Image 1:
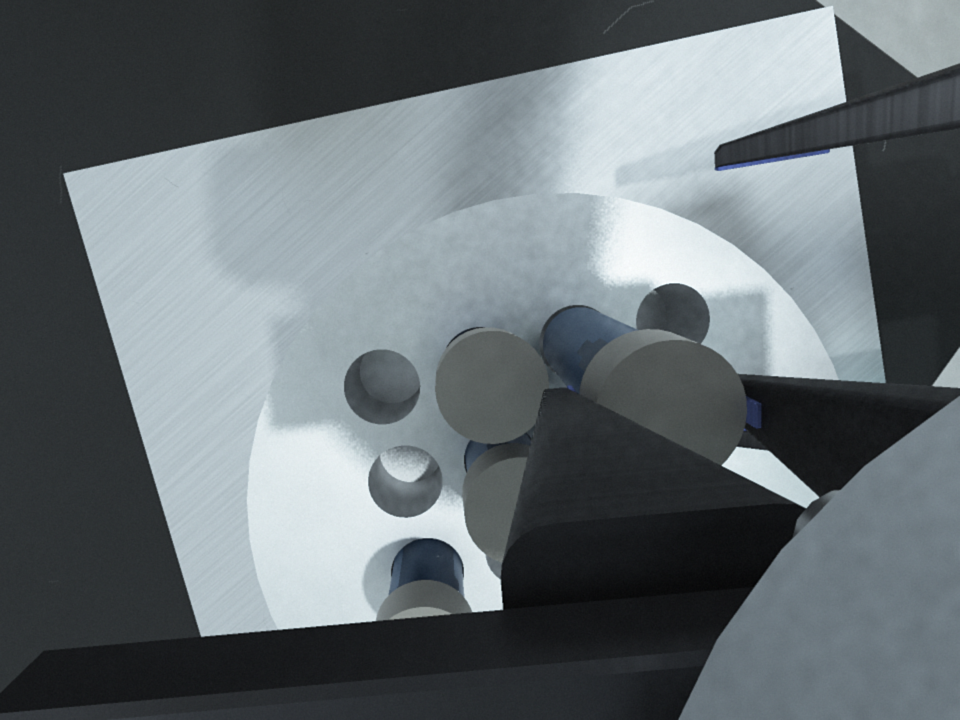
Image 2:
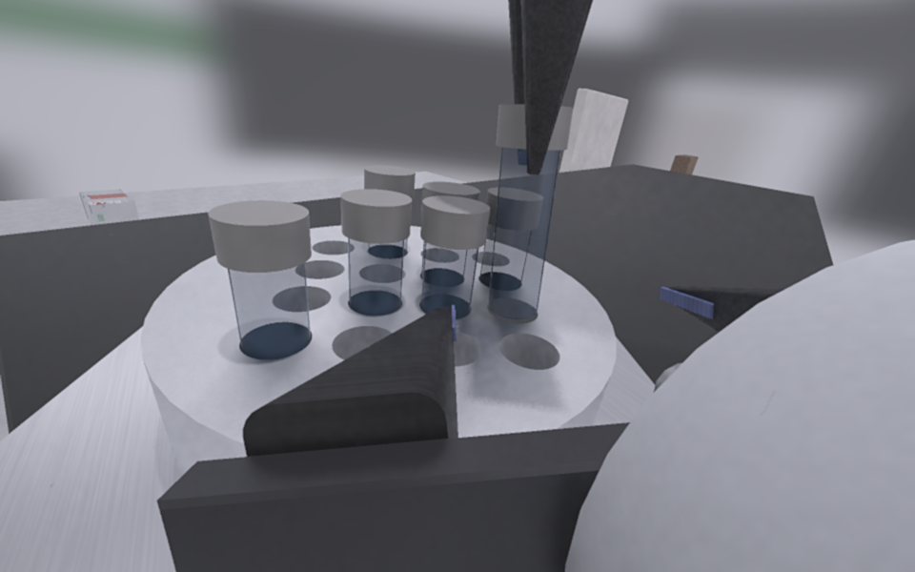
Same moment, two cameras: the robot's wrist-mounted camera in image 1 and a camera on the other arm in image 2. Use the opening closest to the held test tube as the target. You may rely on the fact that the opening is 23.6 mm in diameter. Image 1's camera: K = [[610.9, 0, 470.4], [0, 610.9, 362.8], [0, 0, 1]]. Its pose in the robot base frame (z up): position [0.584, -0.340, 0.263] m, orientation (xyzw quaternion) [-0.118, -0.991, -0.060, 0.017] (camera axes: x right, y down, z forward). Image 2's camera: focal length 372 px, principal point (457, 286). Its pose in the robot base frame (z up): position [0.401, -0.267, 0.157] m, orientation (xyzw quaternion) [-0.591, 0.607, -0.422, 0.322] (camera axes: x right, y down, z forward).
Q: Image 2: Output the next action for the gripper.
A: Swing the held test tube's back end 4° right, pivoting on its tip. Then slide it straight in.
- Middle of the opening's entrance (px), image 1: (576, 342)
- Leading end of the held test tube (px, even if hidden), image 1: (578, 343)
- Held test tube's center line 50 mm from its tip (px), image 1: (620, 376)
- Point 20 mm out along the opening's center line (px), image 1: (592, 348)
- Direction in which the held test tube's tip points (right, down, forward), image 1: [-0.02, -0.18, 0.98]
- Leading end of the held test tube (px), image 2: (512, 308)
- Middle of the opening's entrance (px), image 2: (512, 309)
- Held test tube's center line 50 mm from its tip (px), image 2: (525, 198)
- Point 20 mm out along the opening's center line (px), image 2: (520, 270)
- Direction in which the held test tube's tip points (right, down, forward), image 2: [-0.04, 0.91, 0.40]
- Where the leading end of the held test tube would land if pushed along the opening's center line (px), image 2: (512, 310)
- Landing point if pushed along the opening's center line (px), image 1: (577, 342)
